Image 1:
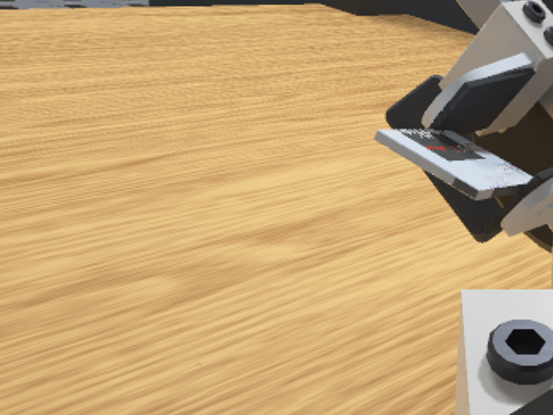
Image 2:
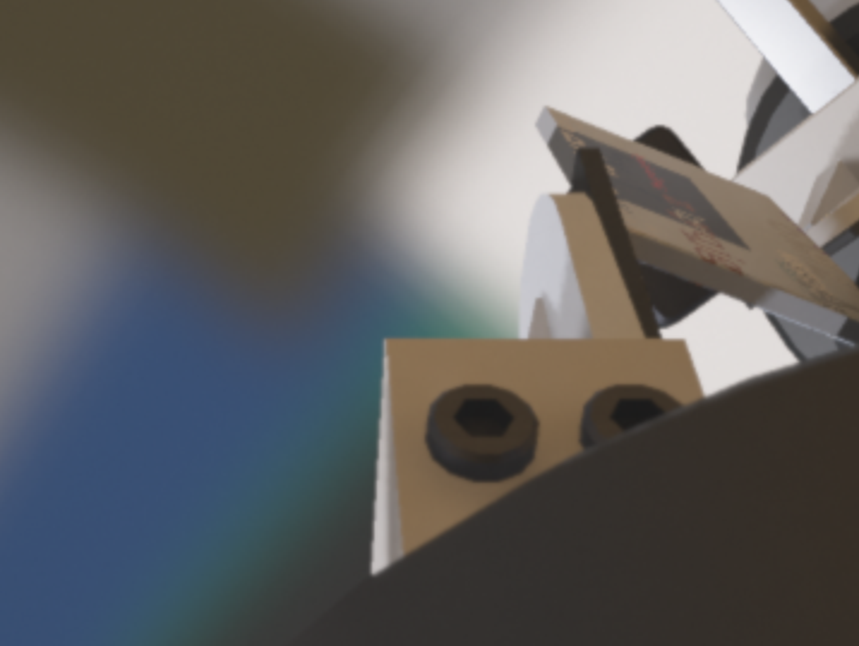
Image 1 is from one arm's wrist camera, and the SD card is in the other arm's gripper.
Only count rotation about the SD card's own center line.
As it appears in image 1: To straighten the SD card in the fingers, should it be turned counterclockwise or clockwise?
clockwise
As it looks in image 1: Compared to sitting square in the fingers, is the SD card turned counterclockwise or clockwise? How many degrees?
22° counterclockwise
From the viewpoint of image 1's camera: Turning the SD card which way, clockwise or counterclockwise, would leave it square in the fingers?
clockwise
